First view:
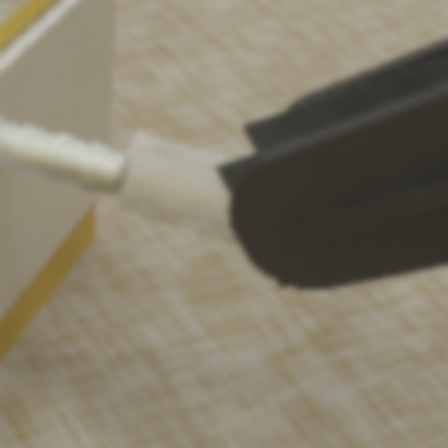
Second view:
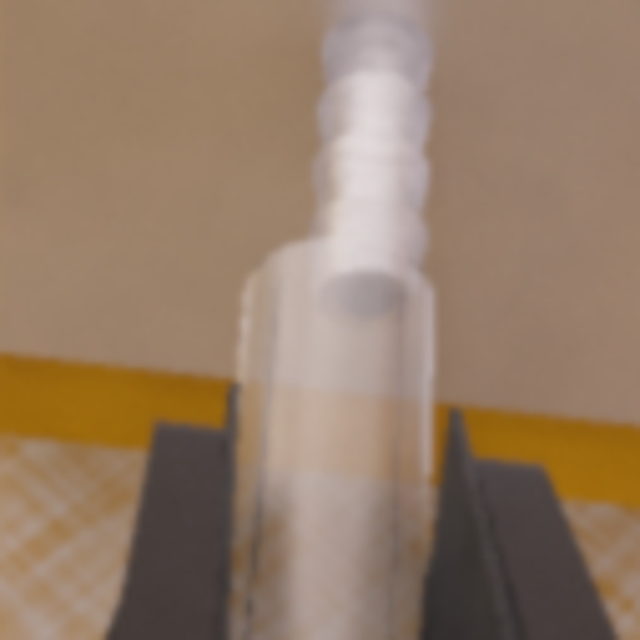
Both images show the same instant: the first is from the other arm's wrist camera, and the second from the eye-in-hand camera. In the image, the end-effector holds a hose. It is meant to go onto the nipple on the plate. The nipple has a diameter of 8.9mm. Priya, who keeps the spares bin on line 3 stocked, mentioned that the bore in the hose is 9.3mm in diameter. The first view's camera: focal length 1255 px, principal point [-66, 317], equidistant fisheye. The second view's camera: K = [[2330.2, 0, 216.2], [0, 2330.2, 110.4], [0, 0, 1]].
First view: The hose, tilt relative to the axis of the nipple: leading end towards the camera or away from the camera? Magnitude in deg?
0.0°
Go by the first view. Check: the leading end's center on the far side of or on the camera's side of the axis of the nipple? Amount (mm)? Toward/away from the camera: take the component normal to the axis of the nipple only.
3.2 mm to the camera's side
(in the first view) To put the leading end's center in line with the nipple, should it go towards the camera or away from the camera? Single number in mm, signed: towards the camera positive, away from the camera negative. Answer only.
-3.2
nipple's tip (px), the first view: [123, 175]
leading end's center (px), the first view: [131, 172]
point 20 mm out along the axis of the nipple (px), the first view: [233, 206]
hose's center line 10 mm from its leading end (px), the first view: [186, 187]
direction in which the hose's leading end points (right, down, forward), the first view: [-0.87, -0.29, 0.40]
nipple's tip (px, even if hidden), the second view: [364, 299]
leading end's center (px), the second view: [339, 297]
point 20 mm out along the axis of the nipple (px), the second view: [353, 528]
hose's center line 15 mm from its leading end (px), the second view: [329, 468]
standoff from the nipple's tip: 2.2 mm
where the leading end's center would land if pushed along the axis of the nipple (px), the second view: [341, 273]
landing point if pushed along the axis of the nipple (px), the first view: [119, 168]
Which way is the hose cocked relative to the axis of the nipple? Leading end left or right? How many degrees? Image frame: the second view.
0.0°
